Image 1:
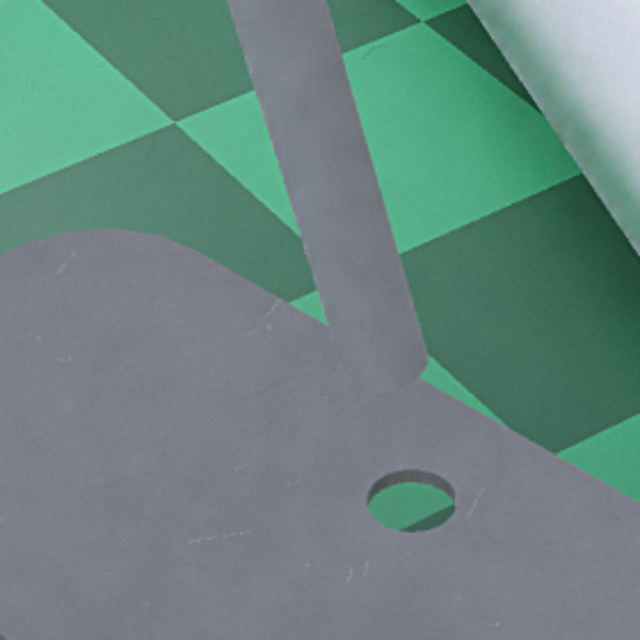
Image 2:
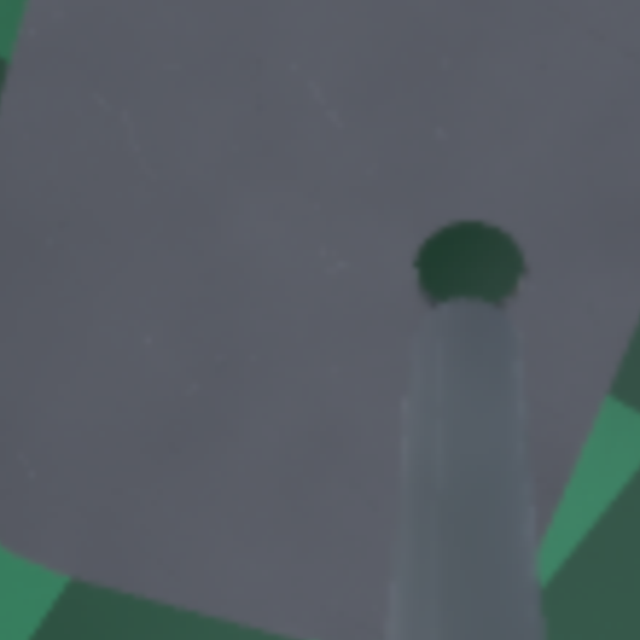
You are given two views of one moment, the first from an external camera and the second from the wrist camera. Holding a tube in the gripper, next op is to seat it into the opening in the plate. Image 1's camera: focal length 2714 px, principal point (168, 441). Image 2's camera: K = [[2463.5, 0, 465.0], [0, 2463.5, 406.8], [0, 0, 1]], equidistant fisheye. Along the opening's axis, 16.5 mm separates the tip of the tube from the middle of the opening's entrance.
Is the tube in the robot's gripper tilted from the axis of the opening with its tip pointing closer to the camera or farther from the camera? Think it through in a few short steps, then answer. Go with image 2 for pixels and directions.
If it were straight, the tube would be seen about 30° from end-on
It's seen about 16° from end-on
Its rear end leans 30 - 16 = 14° closer to the camera, so its tip points farther from the camera
=> Farther
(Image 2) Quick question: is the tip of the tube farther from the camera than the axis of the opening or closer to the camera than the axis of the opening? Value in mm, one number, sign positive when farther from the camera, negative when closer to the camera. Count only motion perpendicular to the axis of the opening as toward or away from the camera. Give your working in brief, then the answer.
Image 2: tip at (465, 352), opening at (469, 271)
Image 1: tip at (386, 366), opening at (411, 500)
Let g be the gap along the axis, d the offset away from image 2's camera, and s the offset to the right in image 2
s ≈ -0.5 mm
In image 2 it looks 5.7 mm out along the axis: 0.47 g + 0.88 d = 5.7
In image 1 it looks 12.2 mm out along the axis: 0.72 g - 0.24 d + 0.65 s = 12.2
Solving: g = 16.6 mm, d = -2.4 mm
=> -2.4
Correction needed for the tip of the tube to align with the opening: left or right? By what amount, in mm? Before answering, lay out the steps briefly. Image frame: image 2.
Tip at (465, 352), opening at (469, 271)
Gap along the axis ≈ 16.5 mm
Pushed straight in, it lands at (462, 244)
Its miss has a component of 6.5 px left
Scale that way ≈ 13.08 px/mm
Offset = 6.5 / 13.08 = 0.5 mm
=> 0.5 mm right
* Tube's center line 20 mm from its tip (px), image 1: (332, 185)
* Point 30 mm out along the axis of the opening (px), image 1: (412, 252)
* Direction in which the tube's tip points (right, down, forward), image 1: [0.28, 0.77, 0.58]
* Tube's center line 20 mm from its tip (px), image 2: (465, 438)
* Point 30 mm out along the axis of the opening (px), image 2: (476, 482)
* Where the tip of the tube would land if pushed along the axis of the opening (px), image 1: (387, 498)
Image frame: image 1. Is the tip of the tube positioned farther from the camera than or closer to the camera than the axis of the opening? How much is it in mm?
0.3 mm farther
